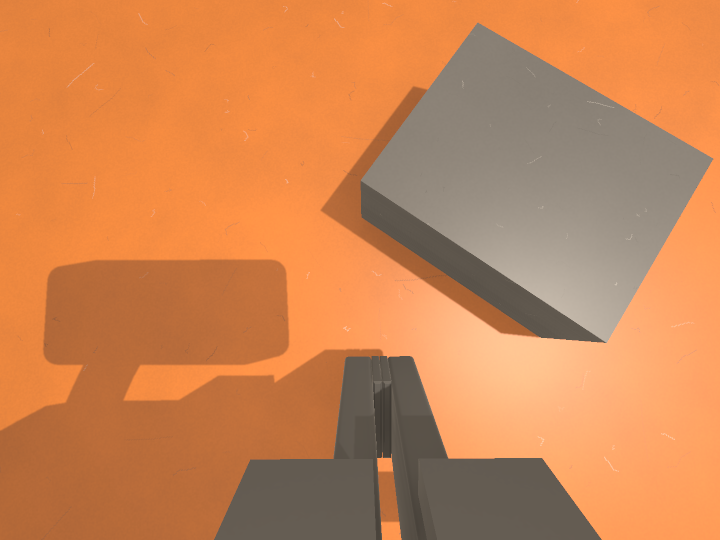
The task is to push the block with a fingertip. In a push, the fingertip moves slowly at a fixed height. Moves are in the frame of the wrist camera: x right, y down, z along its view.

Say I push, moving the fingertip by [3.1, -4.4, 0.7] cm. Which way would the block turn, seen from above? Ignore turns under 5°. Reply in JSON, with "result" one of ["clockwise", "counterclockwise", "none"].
{"result": "none"}
